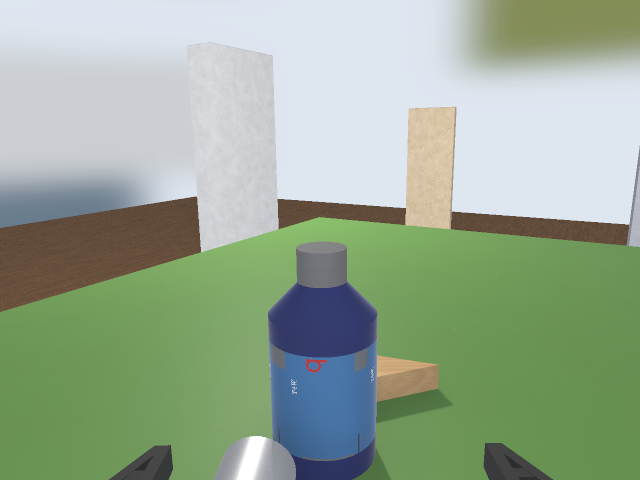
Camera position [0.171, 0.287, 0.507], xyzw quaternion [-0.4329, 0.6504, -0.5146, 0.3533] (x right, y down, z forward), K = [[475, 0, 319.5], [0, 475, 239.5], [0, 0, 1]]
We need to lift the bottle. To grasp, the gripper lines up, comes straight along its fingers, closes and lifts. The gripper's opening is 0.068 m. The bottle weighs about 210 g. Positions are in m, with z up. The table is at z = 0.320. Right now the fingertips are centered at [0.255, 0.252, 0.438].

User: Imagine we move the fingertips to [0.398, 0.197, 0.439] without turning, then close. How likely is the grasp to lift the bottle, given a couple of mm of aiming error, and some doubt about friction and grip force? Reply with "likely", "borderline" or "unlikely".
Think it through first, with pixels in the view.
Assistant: Open fingertips: [255, 264] and [383, 263]
Their height above the table: 0.119 m
Way in: clear.
The fingers overlap it by 0.005 m from their tips.
They meet a corner or a slope.
That's too steep for friction to hold.
Answer: unlikely

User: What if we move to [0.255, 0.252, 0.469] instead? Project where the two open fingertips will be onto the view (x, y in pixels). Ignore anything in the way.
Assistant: [159, 326] and [493, 323]
